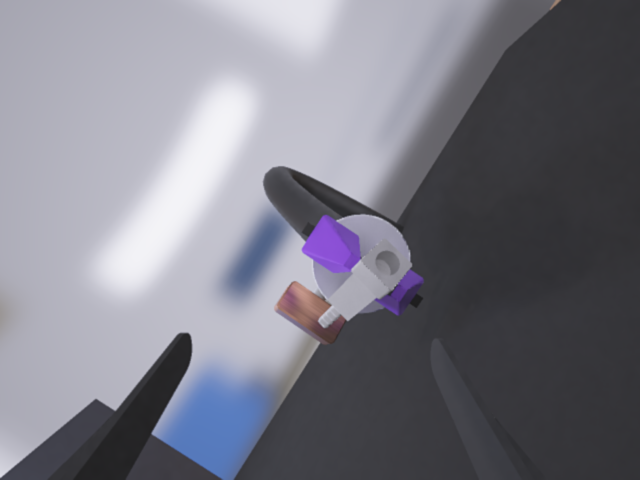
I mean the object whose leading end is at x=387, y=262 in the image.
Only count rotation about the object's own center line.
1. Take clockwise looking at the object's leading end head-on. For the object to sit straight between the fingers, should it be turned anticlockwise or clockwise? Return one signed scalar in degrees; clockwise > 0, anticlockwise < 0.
-16

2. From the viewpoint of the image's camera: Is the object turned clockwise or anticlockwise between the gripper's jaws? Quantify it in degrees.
16° clockwise

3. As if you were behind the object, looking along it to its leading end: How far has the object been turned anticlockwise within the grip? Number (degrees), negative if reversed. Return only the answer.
+16
